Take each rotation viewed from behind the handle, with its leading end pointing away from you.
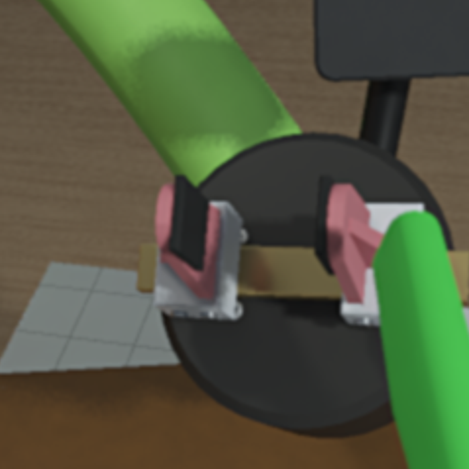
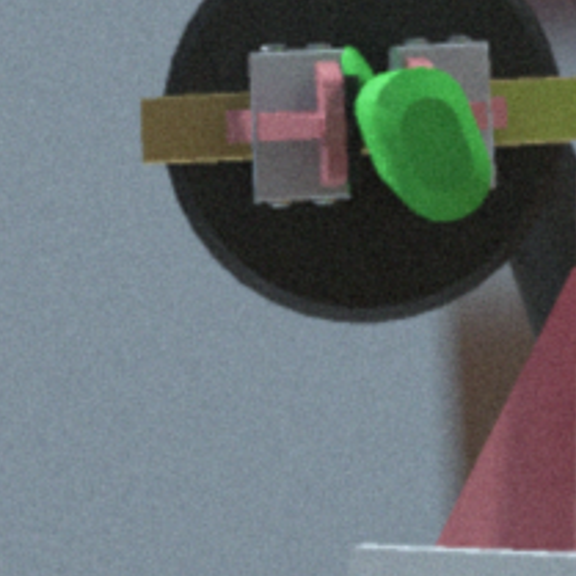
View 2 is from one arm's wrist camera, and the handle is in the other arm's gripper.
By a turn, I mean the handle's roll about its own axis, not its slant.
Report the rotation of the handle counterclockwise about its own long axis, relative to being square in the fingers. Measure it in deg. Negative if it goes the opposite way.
-18.6

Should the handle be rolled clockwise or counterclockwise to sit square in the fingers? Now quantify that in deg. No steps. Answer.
Counterclockwise, 18.6°
